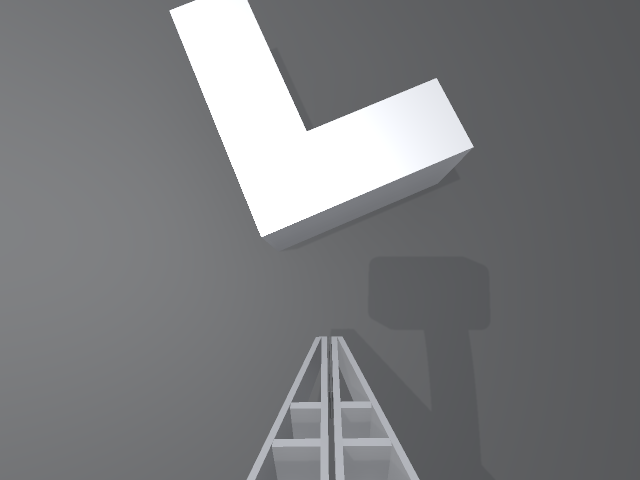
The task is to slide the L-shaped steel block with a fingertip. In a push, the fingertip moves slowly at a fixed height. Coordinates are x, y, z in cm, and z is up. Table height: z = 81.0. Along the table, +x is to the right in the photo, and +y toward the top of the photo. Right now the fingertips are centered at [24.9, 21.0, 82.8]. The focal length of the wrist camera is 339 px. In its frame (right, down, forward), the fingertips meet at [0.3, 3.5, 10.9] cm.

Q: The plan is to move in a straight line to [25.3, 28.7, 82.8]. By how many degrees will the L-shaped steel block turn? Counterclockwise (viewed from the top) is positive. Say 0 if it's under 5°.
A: 19

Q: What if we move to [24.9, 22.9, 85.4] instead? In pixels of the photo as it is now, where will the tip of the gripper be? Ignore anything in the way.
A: [329, 288]
